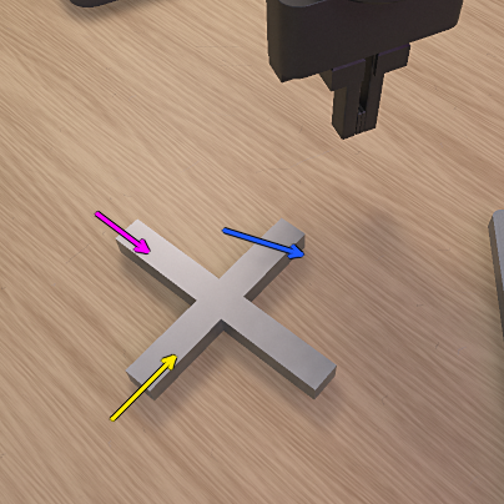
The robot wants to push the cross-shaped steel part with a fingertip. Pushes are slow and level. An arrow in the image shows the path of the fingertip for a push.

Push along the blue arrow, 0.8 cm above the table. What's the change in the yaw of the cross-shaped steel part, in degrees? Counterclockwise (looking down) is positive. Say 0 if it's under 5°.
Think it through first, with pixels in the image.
The push goes from (224, 230) to (301, 254).
In the image, it goes mostly right.
The center of mass is at (221, 304).
The push's line passes above the center of mass.
Pushing right, above the center of mass, turns it clockwise.
Answer: -22
